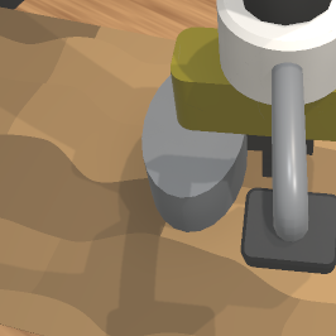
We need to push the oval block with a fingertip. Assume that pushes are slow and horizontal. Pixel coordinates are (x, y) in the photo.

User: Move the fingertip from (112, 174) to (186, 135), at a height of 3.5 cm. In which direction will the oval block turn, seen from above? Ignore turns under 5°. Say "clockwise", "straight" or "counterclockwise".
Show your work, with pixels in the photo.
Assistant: In the photo, it goes mostly right.
The center of mass is at (197, 144). Projected to the push's height, it's at (195, 132).
The push's line passes through the center of mass.
Pushing right, through the center of mass, slides it with almost no turn.
Answer: straight
